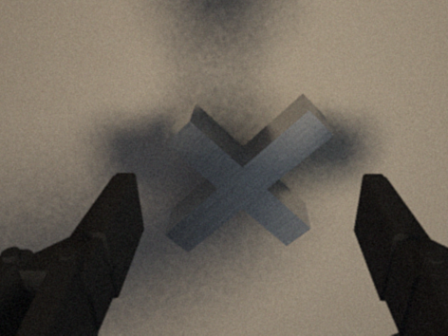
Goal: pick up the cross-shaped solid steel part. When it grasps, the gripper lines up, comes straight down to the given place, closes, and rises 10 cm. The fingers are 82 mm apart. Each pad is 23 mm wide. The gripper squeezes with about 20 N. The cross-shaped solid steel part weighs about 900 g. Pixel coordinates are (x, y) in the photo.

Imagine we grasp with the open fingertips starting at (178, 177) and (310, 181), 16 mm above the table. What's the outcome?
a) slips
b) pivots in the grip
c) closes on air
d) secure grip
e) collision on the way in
d
